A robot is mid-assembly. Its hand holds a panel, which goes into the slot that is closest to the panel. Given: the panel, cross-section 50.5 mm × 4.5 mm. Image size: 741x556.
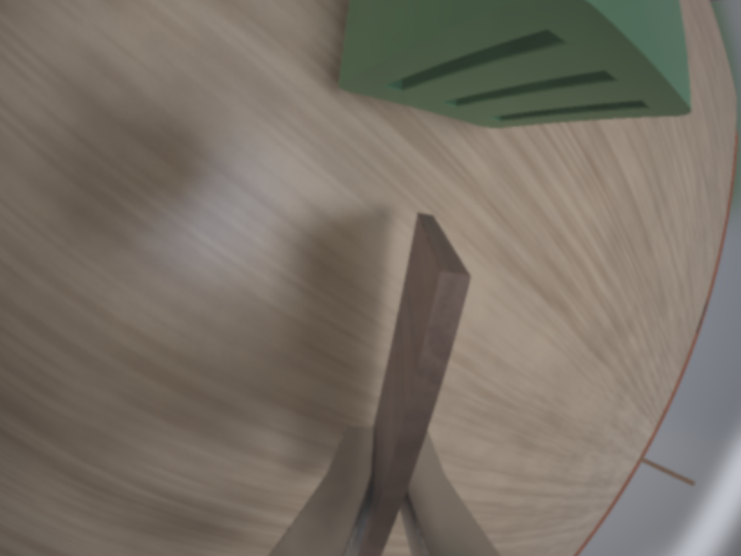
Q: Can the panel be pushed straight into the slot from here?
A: Not yet. Tilt the panel's back end 5.0 degrees right and 6.7 degrees towards the camera, pivoting on its tip. Twist it 30.4 degrees clockwise, as seen from its back end. Move the panel 0.0011 m right and 0.0007 m away from the camera. Then slide it straight in.
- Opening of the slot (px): [456, 66]
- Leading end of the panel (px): [436, 233]
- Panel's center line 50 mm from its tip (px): [391, 426]
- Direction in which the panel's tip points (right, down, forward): [0.16, -0.96, -0.22]
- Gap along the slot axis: 0.0354 m
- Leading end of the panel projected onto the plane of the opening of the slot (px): [451, 64]
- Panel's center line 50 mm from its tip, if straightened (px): [406, 443]
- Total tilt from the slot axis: 8.3 degrees
